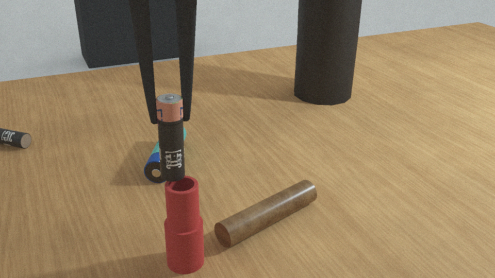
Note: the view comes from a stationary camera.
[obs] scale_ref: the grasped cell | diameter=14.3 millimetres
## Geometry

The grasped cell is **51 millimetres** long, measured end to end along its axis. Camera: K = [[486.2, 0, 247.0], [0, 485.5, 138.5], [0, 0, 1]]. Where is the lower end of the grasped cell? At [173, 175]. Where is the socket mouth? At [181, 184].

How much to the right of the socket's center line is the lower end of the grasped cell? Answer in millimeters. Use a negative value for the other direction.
-4.7

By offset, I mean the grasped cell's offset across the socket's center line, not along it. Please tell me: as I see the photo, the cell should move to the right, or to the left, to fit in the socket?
To the right

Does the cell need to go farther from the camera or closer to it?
Closer to the camera, by 5.9 mm.

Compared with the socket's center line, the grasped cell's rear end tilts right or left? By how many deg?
1° right
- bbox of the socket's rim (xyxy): [168, 177, 194, 191]
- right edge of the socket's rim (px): [194, 183]
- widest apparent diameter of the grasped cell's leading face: 24 px
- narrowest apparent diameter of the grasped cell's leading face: 13 px
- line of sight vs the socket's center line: 57°
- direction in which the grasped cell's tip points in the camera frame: [-0.03, 0.88, 0.47]
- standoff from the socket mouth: 2.6 mm
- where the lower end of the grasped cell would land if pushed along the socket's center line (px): [173, 179]
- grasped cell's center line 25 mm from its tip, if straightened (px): [170, 138]
